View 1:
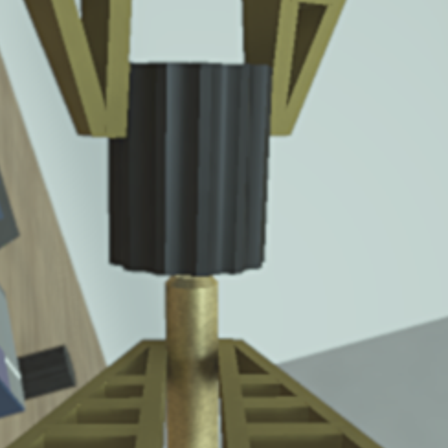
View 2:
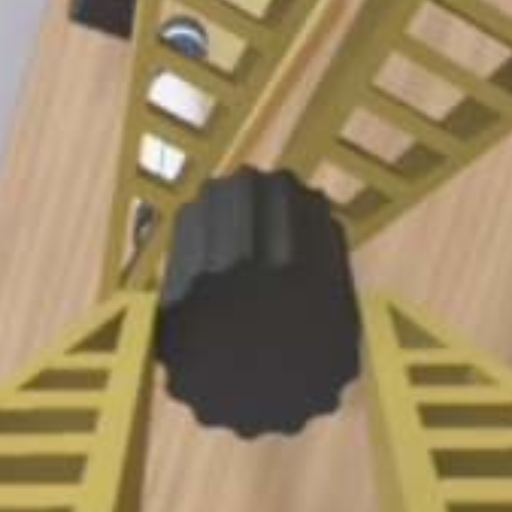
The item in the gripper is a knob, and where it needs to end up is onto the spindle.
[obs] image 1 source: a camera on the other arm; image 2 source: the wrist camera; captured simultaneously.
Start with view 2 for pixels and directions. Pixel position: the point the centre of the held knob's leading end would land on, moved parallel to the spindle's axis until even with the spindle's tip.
(255, 223)
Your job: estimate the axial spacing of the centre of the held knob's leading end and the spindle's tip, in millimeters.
6.2
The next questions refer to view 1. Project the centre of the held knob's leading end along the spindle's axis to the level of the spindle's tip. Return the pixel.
(186, 310)
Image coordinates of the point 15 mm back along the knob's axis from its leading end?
(188, 132)
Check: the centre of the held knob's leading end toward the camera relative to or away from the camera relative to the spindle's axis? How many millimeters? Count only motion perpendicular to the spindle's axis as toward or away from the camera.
20.1 mm toward
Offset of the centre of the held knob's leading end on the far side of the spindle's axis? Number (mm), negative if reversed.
-20.1
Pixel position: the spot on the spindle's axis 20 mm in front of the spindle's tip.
(190, 134)
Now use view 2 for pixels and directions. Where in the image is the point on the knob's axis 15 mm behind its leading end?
(258, 314)
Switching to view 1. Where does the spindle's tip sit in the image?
(191, 273)
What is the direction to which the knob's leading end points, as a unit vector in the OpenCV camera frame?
[-0.02, 0.97, 0.26]
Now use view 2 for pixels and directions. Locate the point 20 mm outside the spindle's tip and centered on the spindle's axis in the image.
(154, 460)
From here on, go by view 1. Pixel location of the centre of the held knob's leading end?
(186, 261)
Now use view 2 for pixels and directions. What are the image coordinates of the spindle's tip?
(161, 361)
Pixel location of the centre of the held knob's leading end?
(257, 247)
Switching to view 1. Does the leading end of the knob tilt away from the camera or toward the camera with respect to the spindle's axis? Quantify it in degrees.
1° toward
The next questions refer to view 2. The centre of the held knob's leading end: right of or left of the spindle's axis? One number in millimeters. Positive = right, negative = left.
10.5
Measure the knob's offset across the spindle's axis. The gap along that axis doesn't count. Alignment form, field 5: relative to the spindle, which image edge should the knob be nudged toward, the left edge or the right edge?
Left edge
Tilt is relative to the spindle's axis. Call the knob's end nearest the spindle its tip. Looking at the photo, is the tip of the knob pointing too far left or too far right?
It's pointing too far right.
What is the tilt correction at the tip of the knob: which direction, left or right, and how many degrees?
Left, 2°
